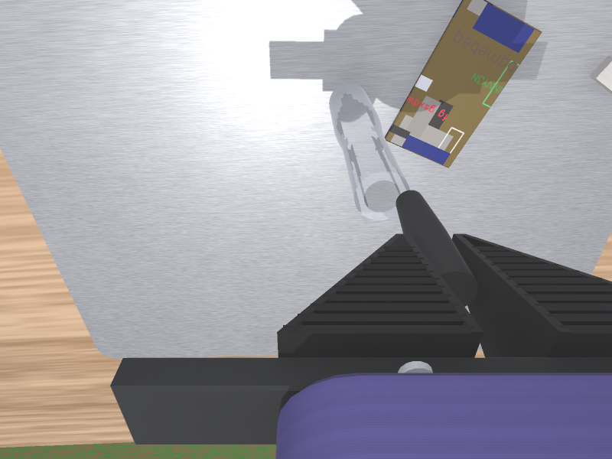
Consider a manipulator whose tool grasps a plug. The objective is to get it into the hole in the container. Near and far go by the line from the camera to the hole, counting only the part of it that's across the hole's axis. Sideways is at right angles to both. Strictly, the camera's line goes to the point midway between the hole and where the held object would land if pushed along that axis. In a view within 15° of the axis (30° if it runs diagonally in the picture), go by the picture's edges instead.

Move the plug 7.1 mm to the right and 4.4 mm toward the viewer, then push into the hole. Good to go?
No. That move goes the wrong way. Shift the plug 7.1 mm to the left and 4.4 mm toward the viewer. Then guide it straight in.
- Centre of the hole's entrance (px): x=382, y=196
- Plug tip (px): x=409, y=202
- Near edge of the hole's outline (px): x=375, y=182
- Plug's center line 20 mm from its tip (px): x=425, y=236
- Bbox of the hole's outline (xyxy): [364, 180, 400, 212]
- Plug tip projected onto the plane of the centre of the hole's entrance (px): x=407, y=198
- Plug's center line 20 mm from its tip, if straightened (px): x=425, y=237
